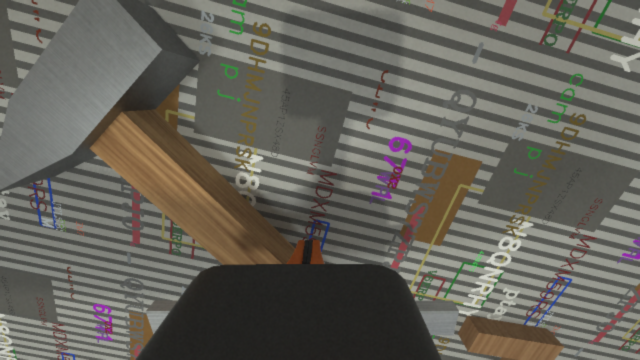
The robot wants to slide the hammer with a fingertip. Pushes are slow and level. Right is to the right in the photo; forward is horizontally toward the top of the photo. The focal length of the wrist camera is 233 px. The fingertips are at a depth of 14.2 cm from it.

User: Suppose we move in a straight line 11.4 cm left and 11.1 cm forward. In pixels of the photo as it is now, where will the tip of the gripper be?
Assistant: [58, 36]

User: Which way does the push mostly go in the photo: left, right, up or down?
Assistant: left

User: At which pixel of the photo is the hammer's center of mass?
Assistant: [118, 119]

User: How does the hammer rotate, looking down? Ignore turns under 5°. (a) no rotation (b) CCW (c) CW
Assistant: b

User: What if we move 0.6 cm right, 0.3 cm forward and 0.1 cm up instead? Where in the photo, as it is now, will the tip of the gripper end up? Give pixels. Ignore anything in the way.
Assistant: [319, 240]
